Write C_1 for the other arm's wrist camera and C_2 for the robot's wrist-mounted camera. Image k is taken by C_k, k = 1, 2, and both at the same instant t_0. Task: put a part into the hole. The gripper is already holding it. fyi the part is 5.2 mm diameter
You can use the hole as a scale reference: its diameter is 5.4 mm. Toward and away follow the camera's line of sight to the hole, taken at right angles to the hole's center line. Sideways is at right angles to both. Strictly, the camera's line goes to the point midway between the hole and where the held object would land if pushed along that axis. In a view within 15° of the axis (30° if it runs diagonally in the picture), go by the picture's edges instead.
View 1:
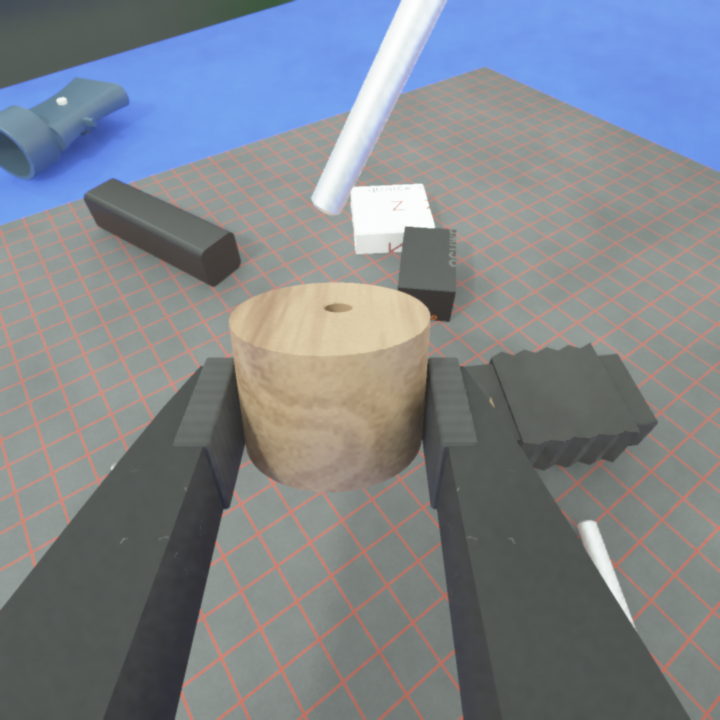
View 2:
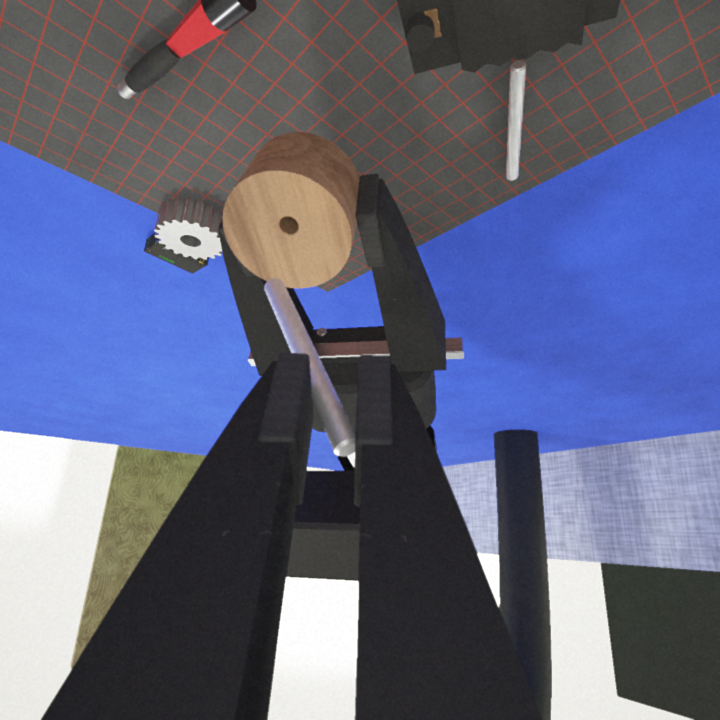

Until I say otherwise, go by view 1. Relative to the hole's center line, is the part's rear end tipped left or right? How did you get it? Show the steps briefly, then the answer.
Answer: Tip at [324, 208]
20 mm back along its center line: [385, 81]
If it were straight, that would be at [319, 63]
The difference has a component of 64.9 px right
At about 7.05 px/mm, that's 64.9 / 7.05 = 9.2 mm
Its rear end leans asin(9.2 / 20) = 27° that way, so its tip points left
Answer: Right
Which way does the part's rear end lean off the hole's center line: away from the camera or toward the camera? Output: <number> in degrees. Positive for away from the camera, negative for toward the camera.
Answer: -9
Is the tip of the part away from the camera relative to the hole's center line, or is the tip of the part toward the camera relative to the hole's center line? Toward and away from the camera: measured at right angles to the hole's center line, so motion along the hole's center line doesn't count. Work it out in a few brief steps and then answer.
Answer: View 1: tip at [324, 208], hole at [338, 306]
View 2: tip at [273, 285], hole at [288, 225]
Let g be the gap along the axis, d the offset away from view 1's camera, and s the offset to the right in view 1
s ≈ -1.9 mm
In view 1 it looks 15.8 mm out along the axis: 0.94 g + 0.34 d = 15.8
In view 2 it looks 15.3 mm out along the axis: 0.54 g - 0.65 d - 0.53 s = 15.3
Solving: g = 19.0 mm, d = -6.2 mm
Answer: Toward
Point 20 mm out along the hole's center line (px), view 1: [335, 197]
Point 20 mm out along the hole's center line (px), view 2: [271, 266]
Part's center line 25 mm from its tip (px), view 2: [302, 348]
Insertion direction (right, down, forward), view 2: [0.11, -0.71, 0.70]
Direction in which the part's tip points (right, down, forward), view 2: [-0.38, -0.68, 0.63]
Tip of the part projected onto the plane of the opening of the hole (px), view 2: [289, 246]
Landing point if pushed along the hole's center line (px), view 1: [328, 319]
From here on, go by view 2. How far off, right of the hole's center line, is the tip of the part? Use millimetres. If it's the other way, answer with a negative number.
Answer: 2.3
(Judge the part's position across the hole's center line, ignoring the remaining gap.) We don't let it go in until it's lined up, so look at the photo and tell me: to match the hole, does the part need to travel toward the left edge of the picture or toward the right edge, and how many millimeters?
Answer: Toward the left edge, 2.3 mm
